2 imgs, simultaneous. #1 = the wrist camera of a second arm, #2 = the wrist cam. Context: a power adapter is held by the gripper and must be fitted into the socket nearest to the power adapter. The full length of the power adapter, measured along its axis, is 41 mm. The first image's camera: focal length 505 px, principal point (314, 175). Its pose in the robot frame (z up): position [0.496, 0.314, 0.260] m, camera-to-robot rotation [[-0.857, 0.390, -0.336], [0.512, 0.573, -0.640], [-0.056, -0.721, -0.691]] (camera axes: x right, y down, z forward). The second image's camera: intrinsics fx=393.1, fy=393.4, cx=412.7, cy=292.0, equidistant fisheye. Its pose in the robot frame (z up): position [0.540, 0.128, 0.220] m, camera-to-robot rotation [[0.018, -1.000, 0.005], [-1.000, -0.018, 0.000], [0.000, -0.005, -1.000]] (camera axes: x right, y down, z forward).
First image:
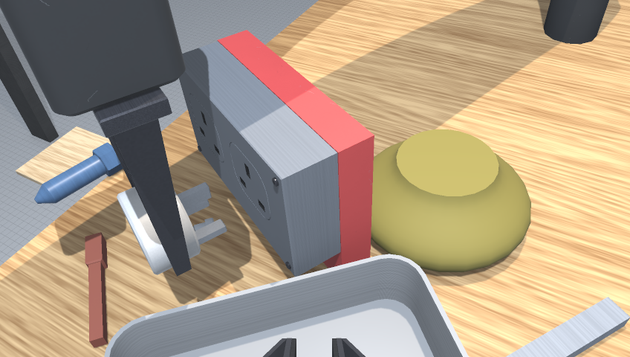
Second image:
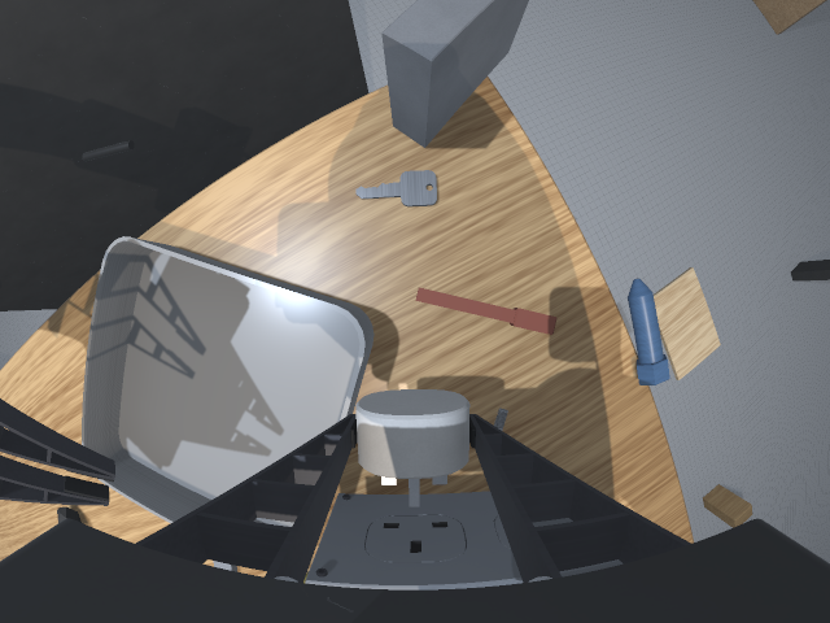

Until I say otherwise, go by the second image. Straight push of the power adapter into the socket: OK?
Yes. It's lined up and straight, so guide it straight in.
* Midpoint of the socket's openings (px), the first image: (249, 181)
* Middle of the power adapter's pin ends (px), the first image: (211, 199)
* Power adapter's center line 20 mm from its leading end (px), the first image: (175, 216)
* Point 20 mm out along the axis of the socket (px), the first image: (215, 197)
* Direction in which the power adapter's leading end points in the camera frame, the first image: [0.84, -0.41, 0.36]
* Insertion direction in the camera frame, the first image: [0.84, -0.41, 0.36]
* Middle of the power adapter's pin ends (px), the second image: (414, 494)
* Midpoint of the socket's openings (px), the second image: (415, 536)
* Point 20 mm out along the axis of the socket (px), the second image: (415, 499)
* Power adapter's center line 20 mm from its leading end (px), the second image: (413, 451)
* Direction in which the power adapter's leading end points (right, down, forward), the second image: [0.02, 1.00, -0.01]
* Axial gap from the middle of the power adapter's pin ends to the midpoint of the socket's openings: 22.3 mm
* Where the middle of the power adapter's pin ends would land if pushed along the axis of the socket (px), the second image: (415, 536)
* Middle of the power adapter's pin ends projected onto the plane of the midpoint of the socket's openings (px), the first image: (249, 181)
